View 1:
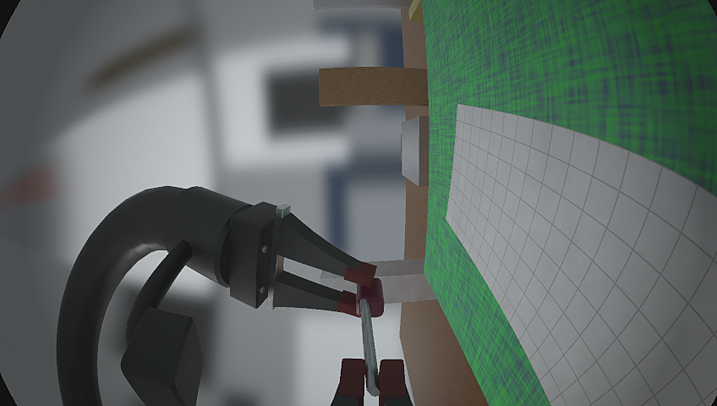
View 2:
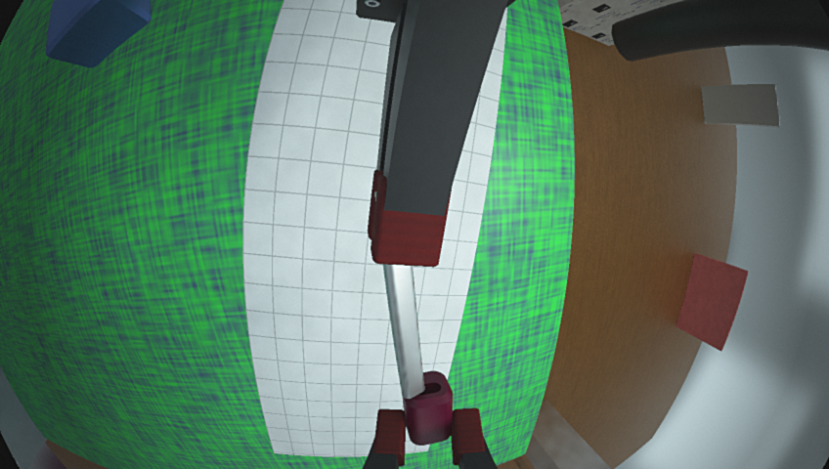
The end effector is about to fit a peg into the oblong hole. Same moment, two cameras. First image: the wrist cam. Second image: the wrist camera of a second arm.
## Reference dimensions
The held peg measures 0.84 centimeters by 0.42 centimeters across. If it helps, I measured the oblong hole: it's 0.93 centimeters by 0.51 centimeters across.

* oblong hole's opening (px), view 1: (366, 309)
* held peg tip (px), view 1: (364, 304)
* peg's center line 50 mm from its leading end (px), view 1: (371, 366)
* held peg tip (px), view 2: (413, 391)
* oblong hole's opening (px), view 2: (427, 388)
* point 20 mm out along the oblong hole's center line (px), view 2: (426, 343)
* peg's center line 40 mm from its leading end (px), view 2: (399, 282)
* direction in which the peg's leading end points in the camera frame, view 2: [0.08, 0.97, 0.24]
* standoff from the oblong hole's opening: 1.3 mm
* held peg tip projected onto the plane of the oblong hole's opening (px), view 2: (413, 394)
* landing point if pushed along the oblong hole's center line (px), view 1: (364, 303)
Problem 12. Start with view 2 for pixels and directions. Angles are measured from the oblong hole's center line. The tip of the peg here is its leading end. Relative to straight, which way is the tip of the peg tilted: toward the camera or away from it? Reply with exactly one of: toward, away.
toward
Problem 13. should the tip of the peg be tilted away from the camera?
yes
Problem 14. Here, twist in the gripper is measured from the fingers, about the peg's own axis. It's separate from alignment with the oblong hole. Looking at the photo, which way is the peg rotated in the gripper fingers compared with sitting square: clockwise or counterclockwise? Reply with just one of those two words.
counterclockwise
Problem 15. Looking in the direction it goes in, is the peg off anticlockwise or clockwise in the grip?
anticlockwise
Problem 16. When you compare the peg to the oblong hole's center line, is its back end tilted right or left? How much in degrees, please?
left, 2°
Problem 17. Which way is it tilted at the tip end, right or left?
right
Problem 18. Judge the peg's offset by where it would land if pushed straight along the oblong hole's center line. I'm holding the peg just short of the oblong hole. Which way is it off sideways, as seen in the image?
Left.
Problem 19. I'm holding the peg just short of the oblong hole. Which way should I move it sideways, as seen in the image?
Right.
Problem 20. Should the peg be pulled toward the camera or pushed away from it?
pushed
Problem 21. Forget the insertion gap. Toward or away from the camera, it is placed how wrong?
Too much toward the camera
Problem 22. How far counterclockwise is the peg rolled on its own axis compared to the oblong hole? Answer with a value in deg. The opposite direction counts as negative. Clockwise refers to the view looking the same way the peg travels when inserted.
25
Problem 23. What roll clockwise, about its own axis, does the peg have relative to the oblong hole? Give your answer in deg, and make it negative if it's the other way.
-25
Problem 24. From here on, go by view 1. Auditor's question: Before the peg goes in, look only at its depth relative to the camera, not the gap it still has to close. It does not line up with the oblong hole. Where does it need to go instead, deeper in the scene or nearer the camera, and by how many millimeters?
Deeper in the scene, 5.2 mm
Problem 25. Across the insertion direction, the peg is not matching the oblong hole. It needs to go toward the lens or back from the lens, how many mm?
Back from the lens, 5.2 mm.
